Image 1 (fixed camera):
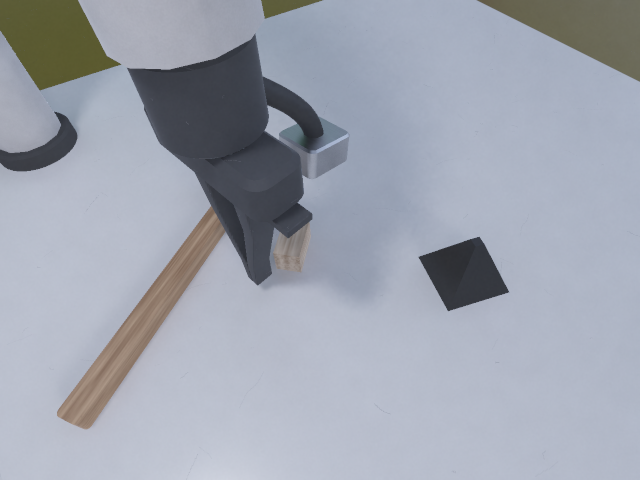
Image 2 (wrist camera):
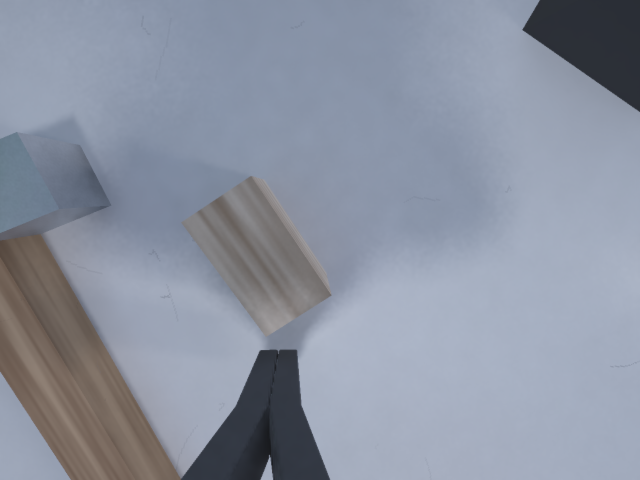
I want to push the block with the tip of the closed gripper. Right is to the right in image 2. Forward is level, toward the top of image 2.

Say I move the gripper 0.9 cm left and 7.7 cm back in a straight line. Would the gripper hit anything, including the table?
No.
